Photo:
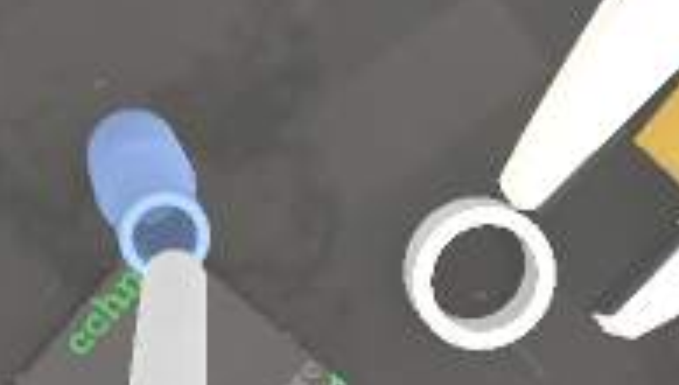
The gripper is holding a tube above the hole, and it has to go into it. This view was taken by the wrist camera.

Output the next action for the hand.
Tilt the tube's tail end 7° right, pivoting on its tip. Move the tube 1 mm right and 1 mm toward the bottom of the picture. Then push it straight in.

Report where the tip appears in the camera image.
(174, 280)

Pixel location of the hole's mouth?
(165, 237)

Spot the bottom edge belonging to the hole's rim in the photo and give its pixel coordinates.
(165, 269)

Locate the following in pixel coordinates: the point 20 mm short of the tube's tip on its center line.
(171, 326)

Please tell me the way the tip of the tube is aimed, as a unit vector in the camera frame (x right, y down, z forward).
[0.02, -0.39, 0.92]

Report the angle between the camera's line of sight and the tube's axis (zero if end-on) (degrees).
16°

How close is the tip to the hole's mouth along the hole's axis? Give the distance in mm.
Hard to tell from nearly end-on: roughly 8 to 35 mm. A side view would help.

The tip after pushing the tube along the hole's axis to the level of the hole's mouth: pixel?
(156, 232)

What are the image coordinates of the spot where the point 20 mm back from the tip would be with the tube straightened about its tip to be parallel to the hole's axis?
(190, 322)

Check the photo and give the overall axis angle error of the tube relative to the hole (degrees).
7°
